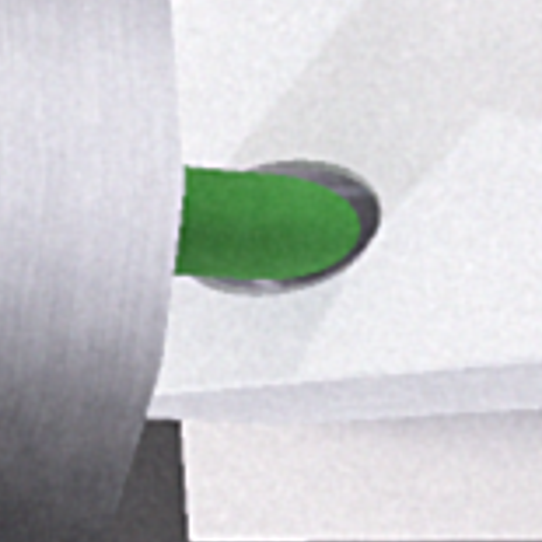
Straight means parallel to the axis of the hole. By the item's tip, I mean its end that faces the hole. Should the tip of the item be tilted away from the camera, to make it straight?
No
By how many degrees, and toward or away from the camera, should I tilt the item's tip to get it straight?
6 degrees, toward the camera.
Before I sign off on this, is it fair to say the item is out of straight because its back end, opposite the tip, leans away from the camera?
No
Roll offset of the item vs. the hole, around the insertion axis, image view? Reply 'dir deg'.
cw 10
